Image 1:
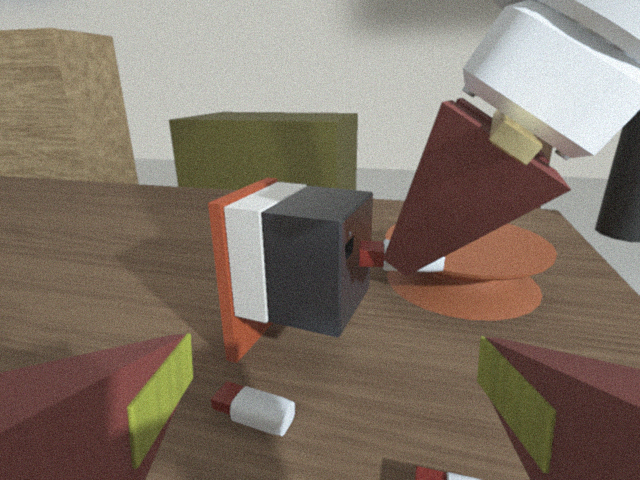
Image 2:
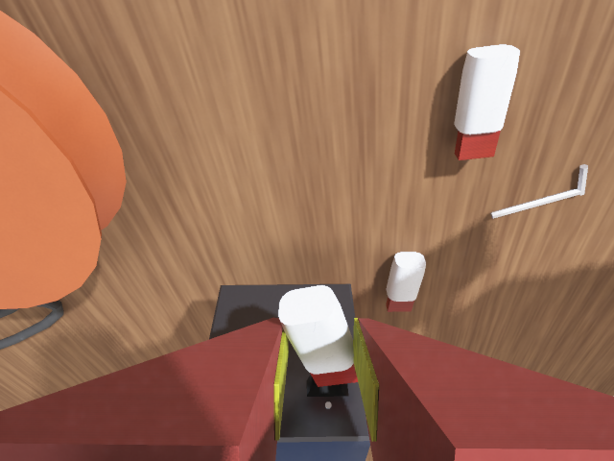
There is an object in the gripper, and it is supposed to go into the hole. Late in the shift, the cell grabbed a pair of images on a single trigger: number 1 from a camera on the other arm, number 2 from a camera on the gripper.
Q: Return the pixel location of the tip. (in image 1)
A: (359, 254)
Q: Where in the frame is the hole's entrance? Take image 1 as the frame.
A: (349, 248)
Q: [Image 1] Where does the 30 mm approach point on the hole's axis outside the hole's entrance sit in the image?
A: (413, 257)
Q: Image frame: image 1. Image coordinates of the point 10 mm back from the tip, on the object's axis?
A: (381, 254)
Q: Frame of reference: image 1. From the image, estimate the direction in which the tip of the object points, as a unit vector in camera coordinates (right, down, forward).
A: [-0.99, -0.03, 0.11]
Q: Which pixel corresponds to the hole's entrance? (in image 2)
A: (327, 383)
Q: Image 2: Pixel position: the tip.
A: (337, 371)
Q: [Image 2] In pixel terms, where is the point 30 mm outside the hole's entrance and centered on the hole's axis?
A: (330, 330)
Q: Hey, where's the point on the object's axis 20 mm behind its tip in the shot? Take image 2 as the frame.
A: (322, 338)
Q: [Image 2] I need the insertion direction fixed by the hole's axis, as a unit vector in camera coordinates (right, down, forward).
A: [0.00, 0.75, 0.66]
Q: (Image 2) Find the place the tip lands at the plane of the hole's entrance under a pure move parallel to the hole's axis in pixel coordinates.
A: (336, 380)
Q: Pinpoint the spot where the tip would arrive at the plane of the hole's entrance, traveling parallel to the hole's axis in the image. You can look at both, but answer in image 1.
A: (347, 252)
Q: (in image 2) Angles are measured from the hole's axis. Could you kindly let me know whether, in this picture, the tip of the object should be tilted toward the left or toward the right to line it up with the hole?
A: The tip should be tilted toward the left.
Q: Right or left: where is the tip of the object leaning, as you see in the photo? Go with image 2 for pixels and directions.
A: right
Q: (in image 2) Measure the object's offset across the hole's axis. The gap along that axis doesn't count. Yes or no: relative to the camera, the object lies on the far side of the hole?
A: Yes
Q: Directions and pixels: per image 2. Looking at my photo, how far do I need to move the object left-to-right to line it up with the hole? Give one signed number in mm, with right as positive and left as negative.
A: -3 mm
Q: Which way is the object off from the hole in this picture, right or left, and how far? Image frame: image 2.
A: Right, 3 mm
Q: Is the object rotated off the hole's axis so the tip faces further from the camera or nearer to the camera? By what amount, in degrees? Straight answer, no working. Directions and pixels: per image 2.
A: 3 degrees further
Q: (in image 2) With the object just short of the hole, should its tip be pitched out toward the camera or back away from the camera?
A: Out toward the camera
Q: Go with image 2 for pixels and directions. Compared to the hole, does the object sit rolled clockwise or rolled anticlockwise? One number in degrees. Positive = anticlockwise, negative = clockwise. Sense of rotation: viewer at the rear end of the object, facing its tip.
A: -1
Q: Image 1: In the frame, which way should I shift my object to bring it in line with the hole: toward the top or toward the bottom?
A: top
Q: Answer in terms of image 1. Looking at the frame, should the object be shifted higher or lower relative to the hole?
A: Higher
